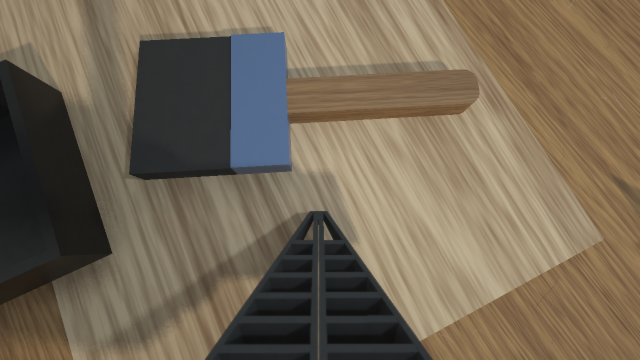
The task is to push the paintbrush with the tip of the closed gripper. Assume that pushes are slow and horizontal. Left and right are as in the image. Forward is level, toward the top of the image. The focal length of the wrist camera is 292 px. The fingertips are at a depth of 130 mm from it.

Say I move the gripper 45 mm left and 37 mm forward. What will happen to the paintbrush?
It slides, and turns clockwise by about 10° (seen from above).

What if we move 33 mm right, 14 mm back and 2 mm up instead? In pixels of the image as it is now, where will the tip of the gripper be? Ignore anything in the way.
[395, 246]

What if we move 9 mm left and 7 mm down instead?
[298, 216]

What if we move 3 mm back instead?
[318, 220]

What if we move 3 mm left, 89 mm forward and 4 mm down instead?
[312, 44]
